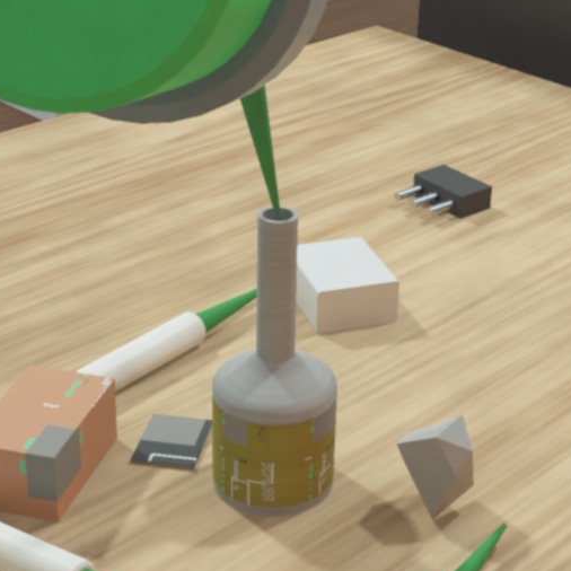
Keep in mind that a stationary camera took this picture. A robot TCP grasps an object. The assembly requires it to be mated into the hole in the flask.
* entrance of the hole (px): (278, 214)
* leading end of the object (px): (277, 214)
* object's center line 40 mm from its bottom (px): (254, 105)
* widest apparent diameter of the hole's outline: 32 px
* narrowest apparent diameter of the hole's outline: 13 px
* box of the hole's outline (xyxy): [262, 207, 294, 221]
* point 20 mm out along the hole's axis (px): (279, 159)
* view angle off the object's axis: 64°
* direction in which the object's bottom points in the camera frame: [0.14, 0.86, 0.50]
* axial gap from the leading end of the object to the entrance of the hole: 0.4 mm
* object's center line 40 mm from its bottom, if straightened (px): (279, 102)
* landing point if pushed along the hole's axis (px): (277, 215)
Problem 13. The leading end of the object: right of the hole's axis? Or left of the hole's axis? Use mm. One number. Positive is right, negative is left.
0.0
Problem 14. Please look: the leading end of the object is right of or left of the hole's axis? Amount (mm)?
0.0 mm
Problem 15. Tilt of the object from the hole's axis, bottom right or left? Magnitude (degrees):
right, 12°
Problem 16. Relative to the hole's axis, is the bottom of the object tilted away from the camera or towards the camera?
away
